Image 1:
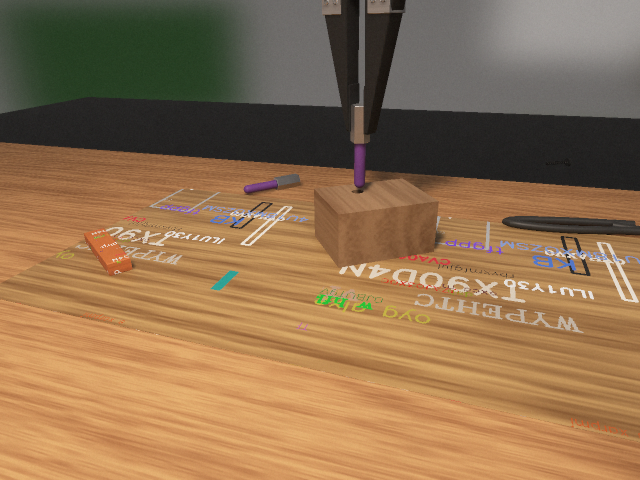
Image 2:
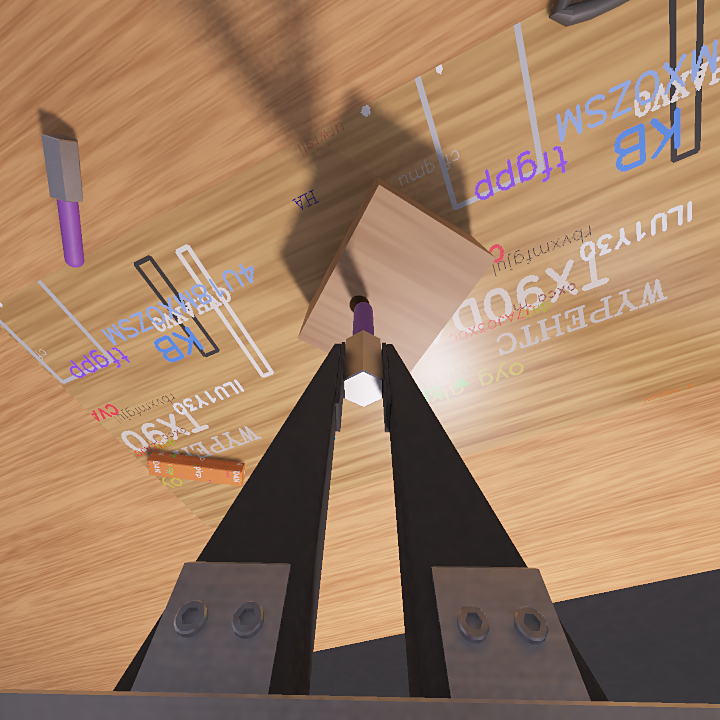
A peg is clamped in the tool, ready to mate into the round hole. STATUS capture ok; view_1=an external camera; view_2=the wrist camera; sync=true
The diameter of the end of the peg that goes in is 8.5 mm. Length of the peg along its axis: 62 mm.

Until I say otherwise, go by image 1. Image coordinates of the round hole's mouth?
x=357, y=191
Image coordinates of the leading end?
x=359, y=187
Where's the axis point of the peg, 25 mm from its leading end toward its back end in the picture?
x=360, y=156
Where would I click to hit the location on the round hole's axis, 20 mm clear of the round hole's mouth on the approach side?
x=357, y=166
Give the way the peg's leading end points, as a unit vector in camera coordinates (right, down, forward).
[0.01, 0.90, 0.43]
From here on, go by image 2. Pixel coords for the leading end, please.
x=363, y=307
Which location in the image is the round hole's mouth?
x=359, y=305
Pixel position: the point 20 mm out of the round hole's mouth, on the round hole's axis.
x=358, y=323
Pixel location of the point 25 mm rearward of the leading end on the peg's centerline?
x=363, y=333
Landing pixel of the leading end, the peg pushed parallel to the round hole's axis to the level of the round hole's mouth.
x=363, y=305
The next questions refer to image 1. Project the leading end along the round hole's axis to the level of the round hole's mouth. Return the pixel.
x=359, y=191
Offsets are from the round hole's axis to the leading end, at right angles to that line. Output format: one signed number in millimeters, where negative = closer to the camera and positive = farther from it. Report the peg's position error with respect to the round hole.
-1.1
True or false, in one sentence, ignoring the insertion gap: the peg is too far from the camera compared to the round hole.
False, it is not too far from the camera.
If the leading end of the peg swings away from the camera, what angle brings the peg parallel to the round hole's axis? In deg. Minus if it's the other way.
-1
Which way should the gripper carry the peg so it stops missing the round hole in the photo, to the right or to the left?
It should carry it to the left.
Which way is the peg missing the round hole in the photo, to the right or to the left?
It's missing it to the right.
